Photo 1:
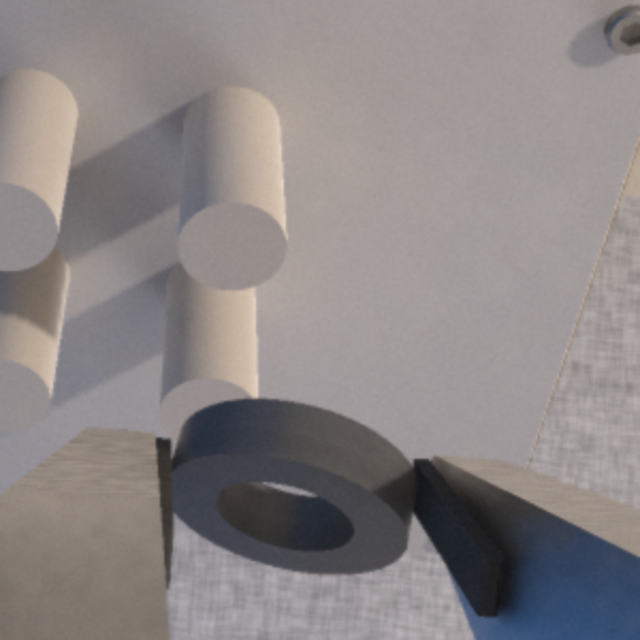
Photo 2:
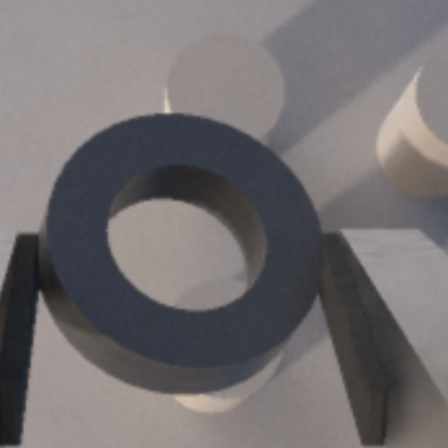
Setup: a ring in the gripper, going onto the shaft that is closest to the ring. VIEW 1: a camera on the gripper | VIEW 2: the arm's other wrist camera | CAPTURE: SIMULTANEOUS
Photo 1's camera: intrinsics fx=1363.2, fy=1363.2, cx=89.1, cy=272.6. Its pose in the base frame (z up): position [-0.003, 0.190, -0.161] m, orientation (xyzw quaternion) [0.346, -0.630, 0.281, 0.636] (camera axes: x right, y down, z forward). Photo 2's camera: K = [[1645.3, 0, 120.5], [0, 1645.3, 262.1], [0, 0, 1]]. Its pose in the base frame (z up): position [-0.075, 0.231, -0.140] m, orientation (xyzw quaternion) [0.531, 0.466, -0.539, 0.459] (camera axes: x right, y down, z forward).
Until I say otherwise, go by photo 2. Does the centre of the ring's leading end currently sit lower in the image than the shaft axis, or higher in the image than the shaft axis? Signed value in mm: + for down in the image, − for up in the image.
-2.8
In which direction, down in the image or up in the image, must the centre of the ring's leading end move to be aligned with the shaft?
Down
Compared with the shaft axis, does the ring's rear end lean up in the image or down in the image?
Up
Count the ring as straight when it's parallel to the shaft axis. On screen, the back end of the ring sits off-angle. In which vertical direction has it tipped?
Up
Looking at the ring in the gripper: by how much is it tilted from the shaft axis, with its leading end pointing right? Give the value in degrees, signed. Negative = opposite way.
-11
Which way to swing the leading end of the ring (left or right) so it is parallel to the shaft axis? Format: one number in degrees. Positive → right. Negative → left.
+11
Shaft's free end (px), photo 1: (232, 247)
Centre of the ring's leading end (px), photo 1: (296, 462)
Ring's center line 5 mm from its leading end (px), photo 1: (285, 509)
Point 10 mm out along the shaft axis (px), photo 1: (232, 303)
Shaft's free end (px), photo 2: (224, 338)
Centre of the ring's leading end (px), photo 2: (170, 268)
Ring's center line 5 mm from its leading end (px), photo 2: (184, 241)
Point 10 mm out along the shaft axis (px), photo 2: (230, 327)
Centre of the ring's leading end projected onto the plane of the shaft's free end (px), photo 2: (162, 310)
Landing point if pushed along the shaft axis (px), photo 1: (285, 271)
